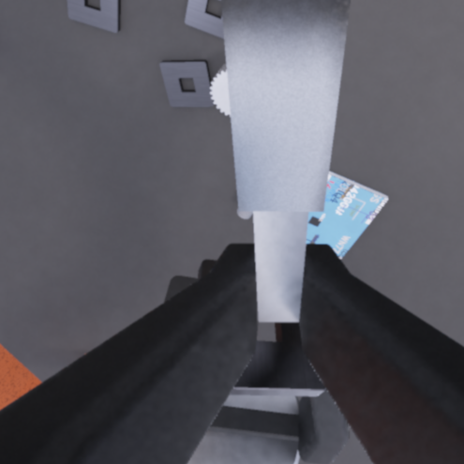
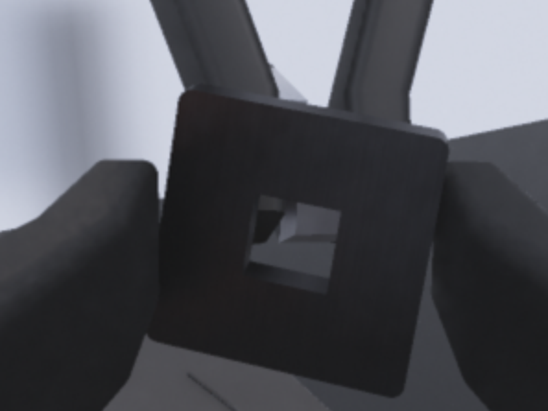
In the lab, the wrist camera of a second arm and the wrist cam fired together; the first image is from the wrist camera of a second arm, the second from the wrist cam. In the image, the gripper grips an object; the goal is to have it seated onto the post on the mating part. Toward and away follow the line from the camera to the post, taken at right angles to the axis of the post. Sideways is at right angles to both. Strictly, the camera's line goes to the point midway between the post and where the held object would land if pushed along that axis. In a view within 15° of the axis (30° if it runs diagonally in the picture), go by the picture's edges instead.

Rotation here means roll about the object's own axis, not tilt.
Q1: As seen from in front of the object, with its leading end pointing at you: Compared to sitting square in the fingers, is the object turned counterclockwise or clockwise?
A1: Counterclockwise
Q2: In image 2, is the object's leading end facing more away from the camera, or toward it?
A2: Away
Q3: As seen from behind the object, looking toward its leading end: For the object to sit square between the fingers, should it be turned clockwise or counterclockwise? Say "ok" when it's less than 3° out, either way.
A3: Counterclockwise
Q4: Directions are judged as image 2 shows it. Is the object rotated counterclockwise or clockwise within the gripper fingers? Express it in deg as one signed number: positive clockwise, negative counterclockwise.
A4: 8.5
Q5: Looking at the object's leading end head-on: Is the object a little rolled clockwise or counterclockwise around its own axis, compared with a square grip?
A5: Counterclockwise
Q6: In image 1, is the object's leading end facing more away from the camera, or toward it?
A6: Toward
